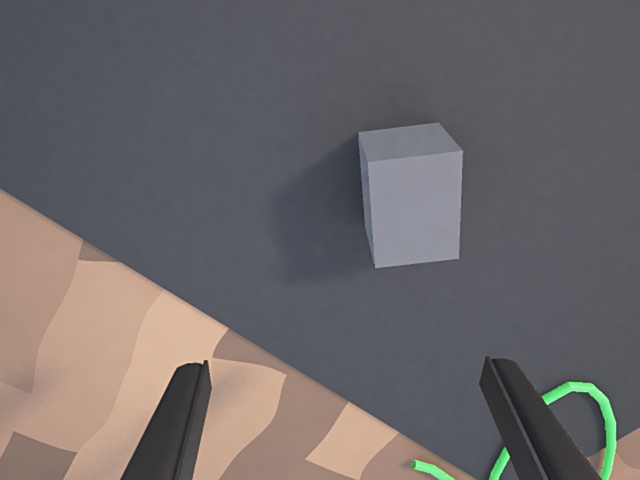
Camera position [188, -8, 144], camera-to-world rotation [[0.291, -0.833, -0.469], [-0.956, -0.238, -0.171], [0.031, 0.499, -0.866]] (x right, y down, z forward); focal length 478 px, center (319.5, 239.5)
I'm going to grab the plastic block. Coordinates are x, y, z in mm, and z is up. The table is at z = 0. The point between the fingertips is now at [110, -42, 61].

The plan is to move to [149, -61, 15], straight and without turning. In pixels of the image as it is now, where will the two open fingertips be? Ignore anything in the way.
[328, 175] and [550, 175]

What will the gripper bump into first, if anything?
Nothing

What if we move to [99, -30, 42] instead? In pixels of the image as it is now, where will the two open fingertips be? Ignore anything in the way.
[173, 342] and [406, 339]

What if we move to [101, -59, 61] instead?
[273, 411] and [528, 407]
